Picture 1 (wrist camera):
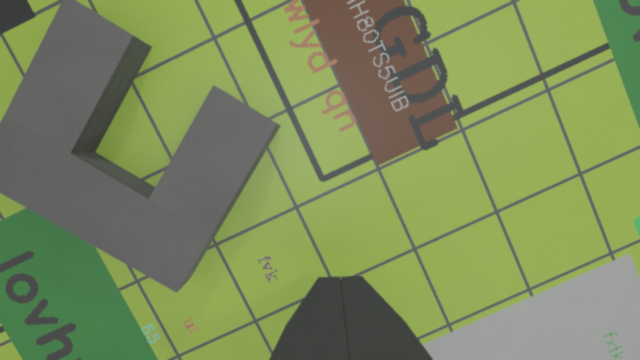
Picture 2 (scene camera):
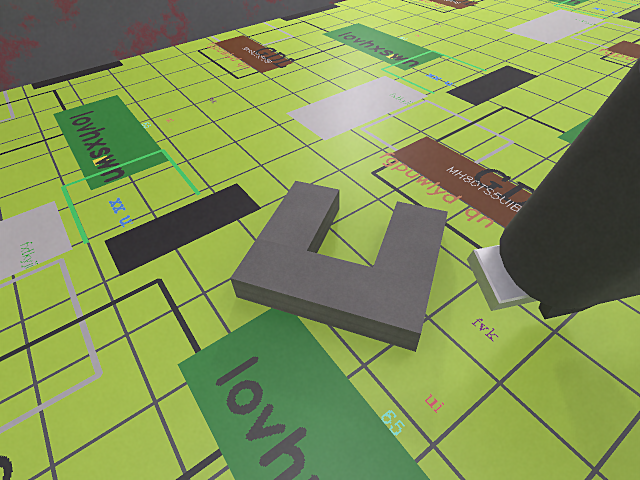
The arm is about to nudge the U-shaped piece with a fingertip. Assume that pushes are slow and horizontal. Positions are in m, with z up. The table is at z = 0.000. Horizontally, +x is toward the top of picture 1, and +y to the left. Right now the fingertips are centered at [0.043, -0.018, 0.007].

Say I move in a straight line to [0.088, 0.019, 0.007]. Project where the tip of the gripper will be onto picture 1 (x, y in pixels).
[232, 155]

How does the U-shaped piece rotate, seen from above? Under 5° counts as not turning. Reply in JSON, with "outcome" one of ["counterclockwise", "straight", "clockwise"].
{"outcome": "counterclockwise"}
